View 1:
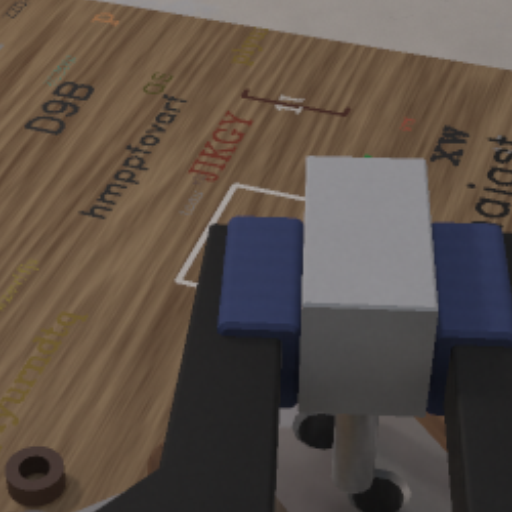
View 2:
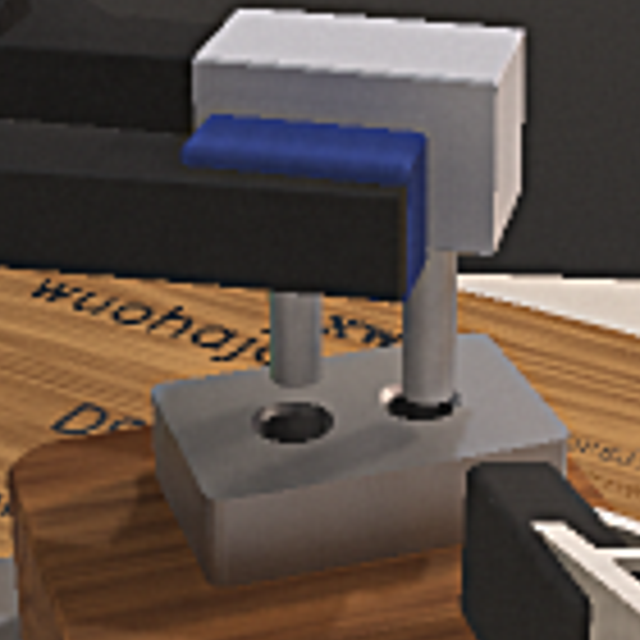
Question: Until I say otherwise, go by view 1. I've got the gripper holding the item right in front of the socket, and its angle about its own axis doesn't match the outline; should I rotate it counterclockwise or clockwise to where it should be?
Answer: Rotate it 33° counterclockwise.
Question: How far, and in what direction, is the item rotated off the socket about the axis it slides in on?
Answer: 33 degrees clockwise
